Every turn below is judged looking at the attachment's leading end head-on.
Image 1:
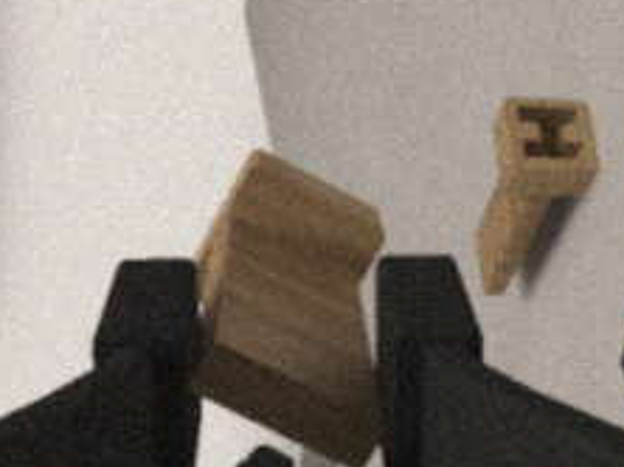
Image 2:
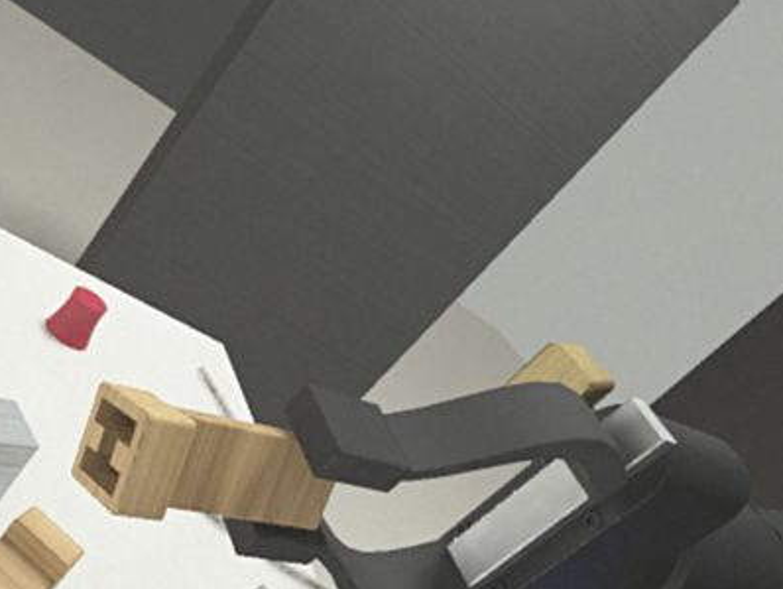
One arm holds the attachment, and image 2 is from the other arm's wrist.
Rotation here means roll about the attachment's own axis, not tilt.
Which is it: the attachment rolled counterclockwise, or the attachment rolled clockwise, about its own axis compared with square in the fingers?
counterclockwise
